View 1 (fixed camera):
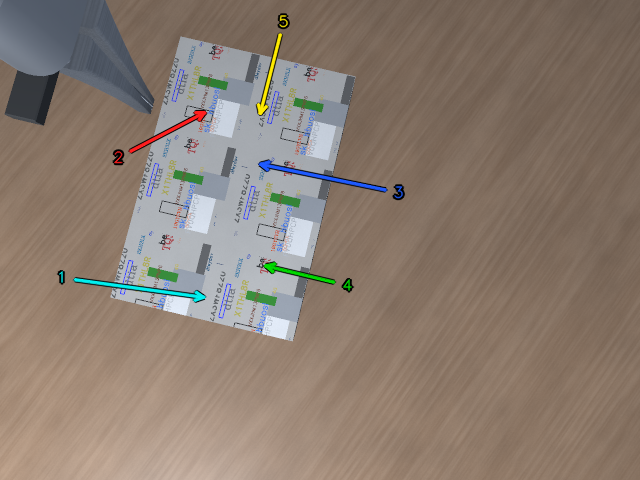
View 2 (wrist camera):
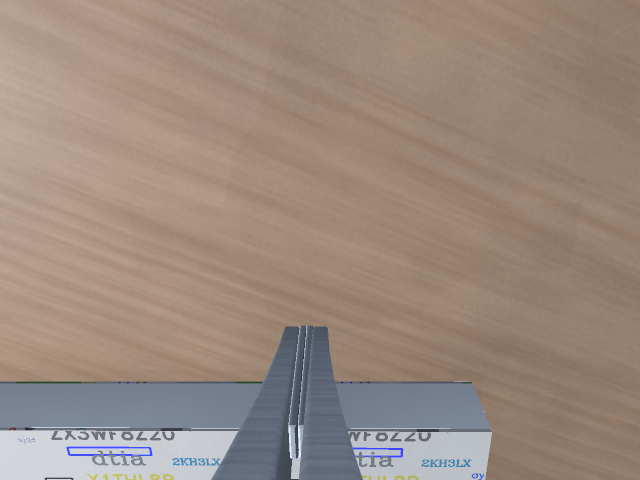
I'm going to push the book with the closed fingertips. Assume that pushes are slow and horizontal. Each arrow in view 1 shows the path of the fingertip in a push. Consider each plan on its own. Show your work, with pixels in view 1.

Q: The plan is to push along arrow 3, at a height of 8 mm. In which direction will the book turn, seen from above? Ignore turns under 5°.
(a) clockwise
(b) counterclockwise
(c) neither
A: Center of mass: (238, 187)
Path: (385, 189) to (260, 164)
Looking along the push, its line passes 20 mm right of the center of mass.
Pushing on the right turns it counterclockwise.
Answer: b

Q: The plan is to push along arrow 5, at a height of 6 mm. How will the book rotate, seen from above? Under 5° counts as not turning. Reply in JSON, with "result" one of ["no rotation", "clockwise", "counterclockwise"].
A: Center of mass: (238, 187)
Path: (280, 34) to (260, 113)
Looking along the push, its line passes 1 mm left of the center of mass.
That leaves almost no lever to turn it.
Answer: {"result": "no rotation"}
